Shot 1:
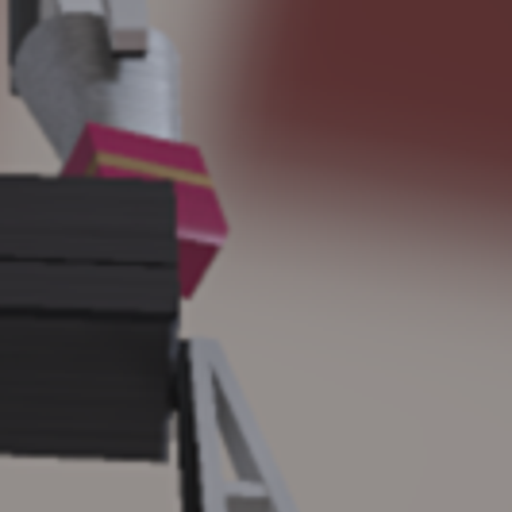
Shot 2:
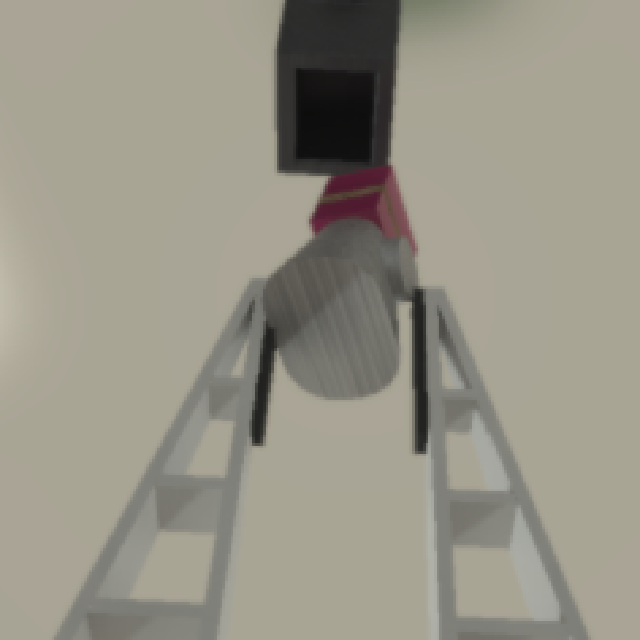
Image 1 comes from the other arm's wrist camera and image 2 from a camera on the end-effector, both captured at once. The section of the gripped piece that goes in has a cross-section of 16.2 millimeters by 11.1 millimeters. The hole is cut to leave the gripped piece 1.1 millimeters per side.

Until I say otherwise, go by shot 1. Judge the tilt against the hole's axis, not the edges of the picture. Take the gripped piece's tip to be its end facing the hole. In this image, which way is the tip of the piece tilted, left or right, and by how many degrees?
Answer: Right, 11.6 degrees
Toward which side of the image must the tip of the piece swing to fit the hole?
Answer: Left
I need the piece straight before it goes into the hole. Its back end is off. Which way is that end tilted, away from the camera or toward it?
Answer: Toward the camera.
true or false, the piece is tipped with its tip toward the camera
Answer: false
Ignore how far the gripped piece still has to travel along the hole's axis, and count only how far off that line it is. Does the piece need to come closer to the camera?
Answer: Yes.
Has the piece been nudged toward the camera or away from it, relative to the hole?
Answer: Away from it
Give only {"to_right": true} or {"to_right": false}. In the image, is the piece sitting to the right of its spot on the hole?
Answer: {"to_right": true}
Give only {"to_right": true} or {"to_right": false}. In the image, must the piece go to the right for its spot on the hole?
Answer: {"to_right": false}
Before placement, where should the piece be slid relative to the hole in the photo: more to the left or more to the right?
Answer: It should be slid more to the left.
